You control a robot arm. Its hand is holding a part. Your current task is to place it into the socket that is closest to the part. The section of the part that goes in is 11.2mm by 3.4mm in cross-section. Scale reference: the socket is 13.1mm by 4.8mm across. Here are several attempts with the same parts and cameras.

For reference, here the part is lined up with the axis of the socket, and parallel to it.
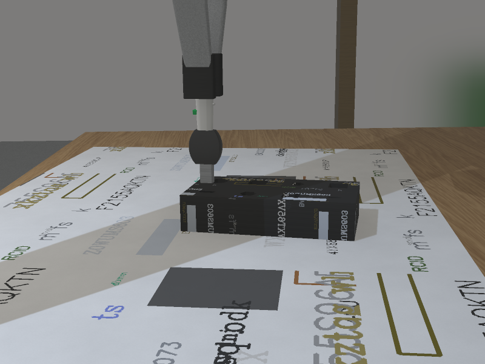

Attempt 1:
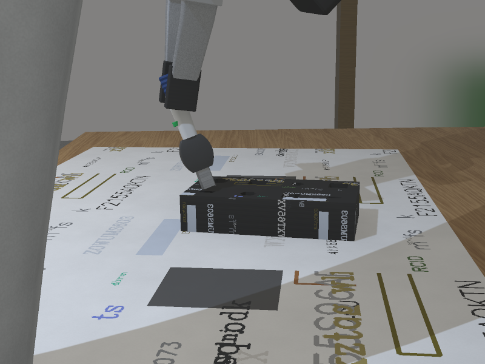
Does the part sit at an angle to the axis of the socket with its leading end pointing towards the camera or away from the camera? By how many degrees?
7° towards
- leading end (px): [209, 187]

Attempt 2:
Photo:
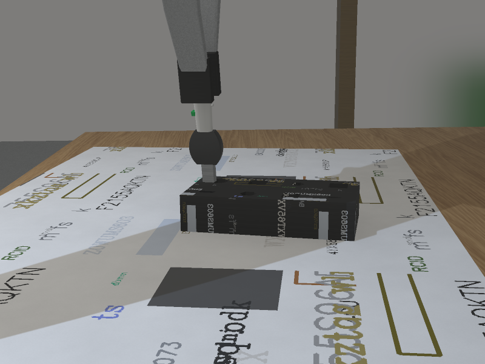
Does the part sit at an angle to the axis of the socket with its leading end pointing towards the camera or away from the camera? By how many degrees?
9° away
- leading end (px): [208, 181]

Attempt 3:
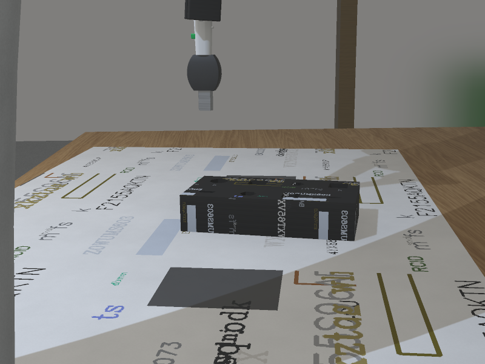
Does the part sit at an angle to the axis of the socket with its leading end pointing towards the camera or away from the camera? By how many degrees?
0°
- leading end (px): [205, 110]

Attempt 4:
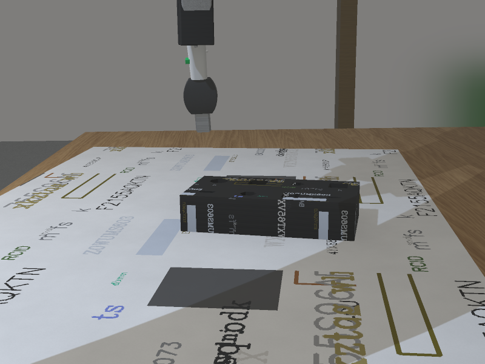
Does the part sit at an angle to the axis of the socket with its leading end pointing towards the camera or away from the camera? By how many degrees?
11° away
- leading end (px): [203, 131]

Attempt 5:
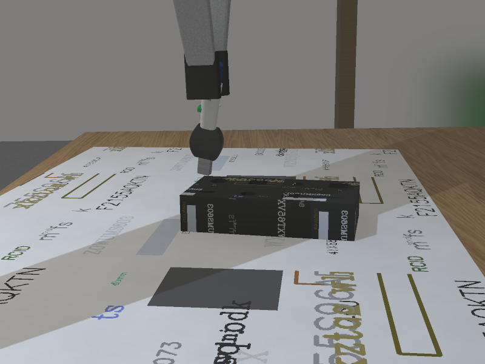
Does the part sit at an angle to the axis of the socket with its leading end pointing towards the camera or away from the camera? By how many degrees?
21° away
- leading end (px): [203, 173]

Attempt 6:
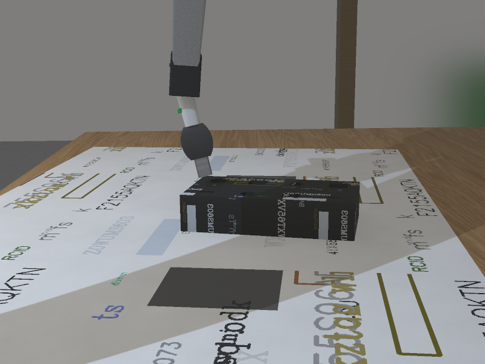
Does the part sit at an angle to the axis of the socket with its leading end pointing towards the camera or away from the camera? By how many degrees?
6° towards
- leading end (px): [205, 176]
